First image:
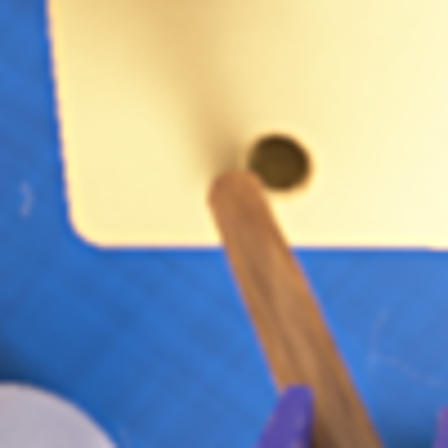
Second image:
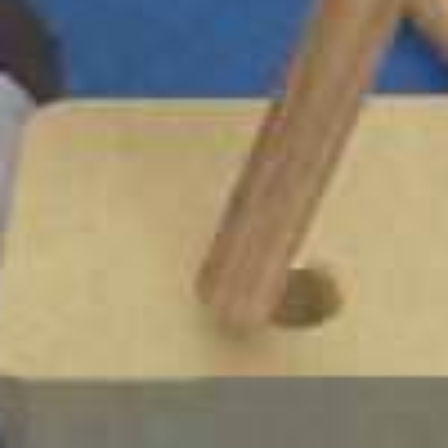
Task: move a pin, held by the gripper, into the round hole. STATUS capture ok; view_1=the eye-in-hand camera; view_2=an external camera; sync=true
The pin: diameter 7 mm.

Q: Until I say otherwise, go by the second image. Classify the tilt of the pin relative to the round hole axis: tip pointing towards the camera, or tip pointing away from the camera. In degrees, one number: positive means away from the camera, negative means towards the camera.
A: +5
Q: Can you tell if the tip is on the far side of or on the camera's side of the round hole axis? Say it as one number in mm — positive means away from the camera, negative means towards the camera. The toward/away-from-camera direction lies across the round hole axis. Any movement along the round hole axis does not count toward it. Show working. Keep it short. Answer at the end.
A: The second image: tip at [231, 302], round hole at [295, 292]
The first image: tip at [233, 192], round hole at [276, 166]
Let g be the gap along the axis, d the offset away from the second image's camera, and s the offset to the right in the second image
s ≈ -5.5 mm
In the second image it looks -0.4 mm out along the axis: 0.73 g + 0.68 d + 0.01 s = -0.4
In the first image it looks 4.6 mm out along the axis: 0.45 g - 0.8 d - 0.41 s = 4.6
Solving: g = 1.5 mm, d = -2.1 mm
Answer: -2.1
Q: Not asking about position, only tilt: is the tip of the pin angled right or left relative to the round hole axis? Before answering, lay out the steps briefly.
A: Tip at [231, 302]
30 mm back along its center line: [339, 52]
If it were straight, that would be at [205, 26]
The difference has a component of 130.6 px right
At about 12.63 px/mm, that's 130.6 / 12.63 = 10.3 mm
Its back end leans asin(10.3 / 30) = 20° that way, so its tip points left
Answer: left
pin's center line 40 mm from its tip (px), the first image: [310, 374]
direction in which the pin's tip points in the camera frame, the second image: [-0.31, 0.68, 0.67]
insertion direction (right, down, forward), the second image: [0.04, 0.74, 0.67]
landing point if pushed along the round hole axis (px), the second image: [232, 314]
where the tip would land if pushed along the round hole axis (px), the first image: [235, 187]
